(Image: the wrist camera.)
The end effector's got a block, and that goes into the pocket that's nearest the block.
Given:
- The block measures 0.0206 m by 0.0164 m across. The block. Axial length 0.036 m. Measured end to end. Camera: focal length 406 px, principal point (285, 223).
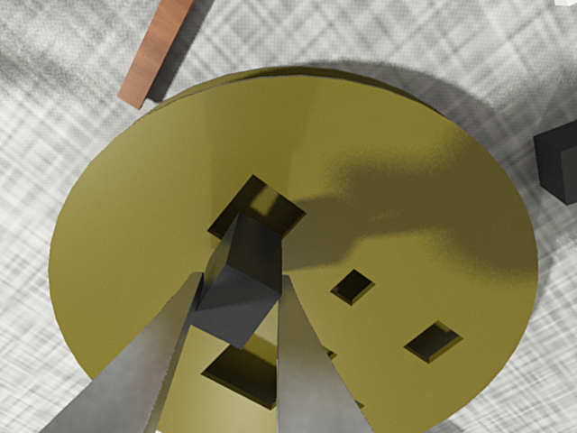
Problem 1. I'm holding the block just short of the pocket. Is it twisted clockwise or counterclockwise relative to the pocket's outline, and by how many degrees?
Counterclockwise, 6 degrees.
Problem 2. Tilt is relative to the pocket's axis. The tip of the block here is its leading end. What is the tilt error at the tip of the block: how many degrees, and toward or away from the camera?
7° away from the camera
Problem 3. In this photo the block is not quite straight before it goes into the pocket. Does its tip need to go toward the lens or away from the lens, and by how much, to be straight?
Toward the lens, 7°
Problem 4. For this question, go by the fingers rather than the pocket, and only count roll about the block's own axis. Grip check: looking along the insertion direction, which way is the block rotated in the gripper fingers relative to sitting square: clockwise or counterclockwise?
Clockwise
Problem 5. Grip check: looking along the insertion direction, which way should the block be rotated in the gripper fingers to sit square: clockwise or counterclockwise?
Counterclockwise
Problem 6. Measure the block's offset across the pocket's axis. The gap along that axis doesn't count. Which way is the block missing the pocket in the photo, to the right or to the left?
It's missing it to the left.
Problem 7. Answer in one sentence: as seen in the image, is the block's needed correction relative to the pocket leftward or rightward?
Its needed correction is rightward.
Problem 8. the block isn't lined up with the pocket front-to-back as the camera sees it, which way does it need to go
forward, toward the camera
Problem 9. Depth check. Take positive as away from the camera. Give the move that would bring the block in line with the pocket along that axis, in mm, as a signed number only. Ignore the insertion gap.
-9
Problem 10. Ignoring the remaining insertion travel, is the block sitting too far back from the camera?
Yes.
